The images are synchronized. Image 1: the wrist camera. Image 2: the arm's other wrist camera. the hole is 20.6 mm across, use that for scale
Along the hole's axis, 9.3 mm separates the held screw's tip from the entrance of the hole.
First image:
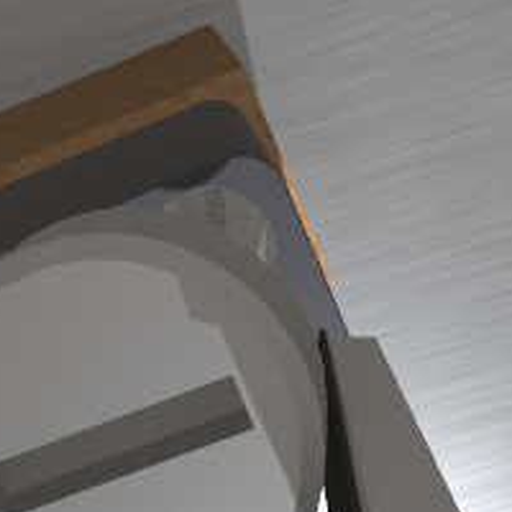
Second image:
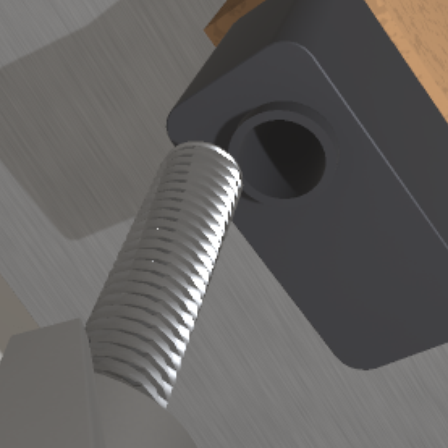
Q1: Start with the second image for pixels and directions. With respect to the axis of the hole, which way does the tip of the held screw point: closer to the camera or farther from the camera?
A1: closer
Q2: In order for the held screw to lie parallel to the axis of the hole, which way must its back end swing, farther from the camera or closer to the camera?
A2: closer
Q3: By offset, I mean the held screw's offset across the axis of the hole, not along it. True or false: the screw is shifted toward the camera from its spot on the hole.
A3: False
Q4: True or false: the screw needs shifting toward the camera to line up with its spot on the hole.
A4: True
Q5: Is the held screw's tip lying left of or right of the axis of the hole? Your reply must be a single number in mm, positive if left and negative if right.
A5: +15
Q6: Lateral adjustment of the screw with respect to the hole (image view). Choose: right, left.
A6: Right
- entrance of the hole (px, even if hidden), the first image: (189, 338)
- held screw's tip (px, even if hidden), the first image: (212, 249)
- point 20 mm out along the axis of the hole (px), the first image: (195, 378)
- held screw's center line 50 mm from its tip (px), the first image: (170, 330)
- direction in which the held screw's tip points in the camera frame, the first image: [0.16, -0.03, 0.99]
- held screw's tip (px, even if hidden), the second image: (202, 174)
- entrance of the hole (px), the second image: (280, 160)
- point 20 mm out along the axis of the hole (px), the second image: (264, 200)
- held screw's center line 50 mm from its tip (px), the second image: (140, 326)
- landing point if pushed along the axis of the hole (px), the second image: (212, 157)
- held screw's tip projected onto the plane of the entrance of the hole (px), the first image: (209, 236)
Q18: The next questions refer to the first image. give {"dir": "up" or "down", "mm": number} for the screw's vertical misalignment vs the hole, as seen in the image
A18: {"dir": "up", "mm": 16}
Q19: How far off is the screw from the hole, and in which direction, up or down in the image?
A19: 16 mm up
